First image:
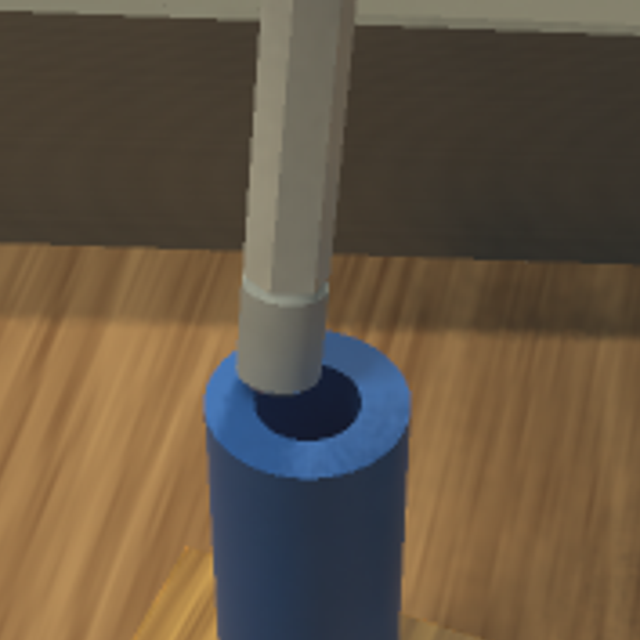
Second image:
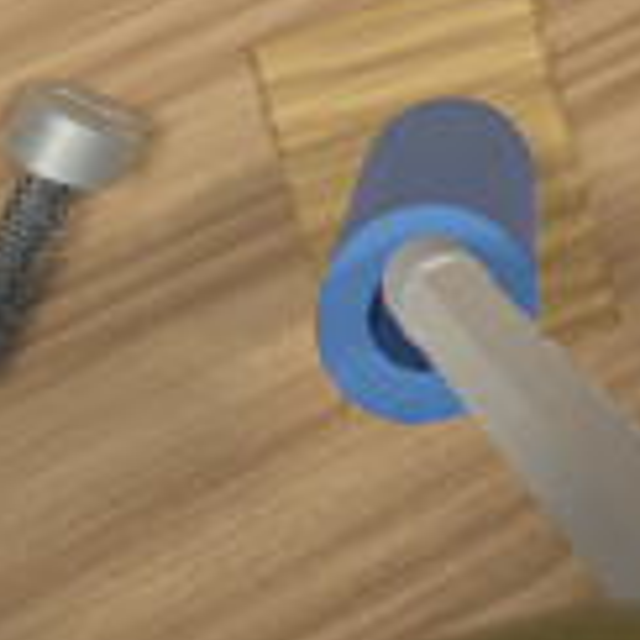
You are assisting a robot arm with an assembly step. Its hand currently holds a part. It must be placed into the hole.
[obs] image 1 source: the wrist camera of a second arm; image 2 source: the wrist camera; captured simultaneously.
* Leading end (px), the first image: (277, 378)
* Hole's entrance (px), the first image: (307, 401)
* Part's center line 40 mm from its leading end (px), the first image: (306, 39)
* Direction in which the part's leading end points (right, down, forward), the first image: [-0.12, 0.79, 0.60]
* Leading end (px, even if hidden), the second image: (425, 277)
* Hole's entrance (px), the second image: (425, 314)
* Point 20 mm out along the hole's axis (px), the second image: (414, 382)
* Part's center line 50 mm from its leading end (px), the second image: (539, 405)
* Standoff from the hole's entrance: 1 mm
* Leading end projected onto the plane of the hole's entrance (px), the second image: (426, 274)
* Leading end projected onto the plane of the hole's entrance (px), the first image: (278, 384)
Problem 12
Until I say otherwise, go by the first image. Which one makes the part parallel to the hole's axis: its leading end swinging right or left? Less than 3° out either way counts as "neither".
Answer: Right
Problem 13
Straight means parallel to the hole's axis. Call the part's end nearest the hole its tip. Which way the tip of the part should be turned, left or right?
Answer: It should be turned to the right.
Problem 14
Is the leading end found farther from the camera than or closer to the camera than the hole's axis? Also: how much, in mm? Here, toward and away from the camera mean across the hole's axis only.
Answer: Farther, 3 mm
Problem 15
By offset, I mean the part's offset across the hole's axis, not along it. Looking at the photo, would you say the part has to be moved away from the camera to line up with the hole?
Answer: No
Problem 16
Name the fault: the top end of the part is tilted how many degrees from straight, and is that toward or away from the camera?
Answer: 13 degrees away from the camera
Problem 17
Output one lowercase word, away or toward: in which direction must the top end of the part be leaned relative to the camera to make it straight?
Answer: toward
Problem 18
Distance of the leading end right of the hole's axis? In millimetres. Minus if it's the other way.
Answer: -3
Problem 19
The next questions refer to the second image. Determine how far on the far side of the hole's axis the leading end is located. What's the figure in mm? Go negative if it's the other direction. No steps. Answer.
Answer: -4
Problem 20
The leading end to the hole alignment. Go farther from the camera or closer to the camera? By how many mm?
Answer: Farther, 4 mm
